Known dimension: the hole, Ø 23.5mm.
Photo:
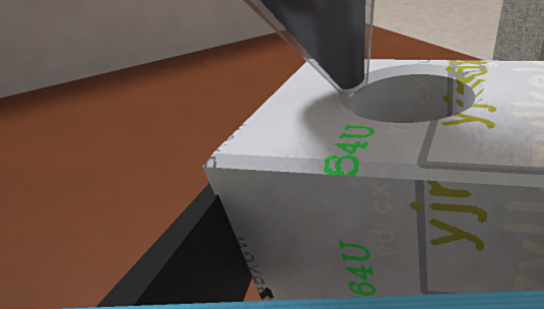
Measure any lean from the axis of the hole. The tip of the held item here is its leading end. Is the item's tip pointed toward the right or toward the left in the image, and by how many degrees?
Toward the right, 11°

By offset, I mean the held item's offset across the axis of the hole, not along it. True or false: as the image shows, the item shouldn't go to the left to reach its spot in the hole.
True

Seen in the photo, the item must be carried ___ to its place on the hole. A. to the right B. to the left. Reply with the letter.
A

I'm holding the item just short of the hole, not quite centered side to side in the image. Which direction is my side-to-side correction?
Rightward.

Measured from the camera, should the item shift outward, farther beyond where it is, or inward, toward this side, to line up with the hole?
Inward

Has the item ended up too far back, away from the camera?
Yes

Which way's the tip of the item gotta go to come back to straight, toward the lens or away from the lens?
Toward
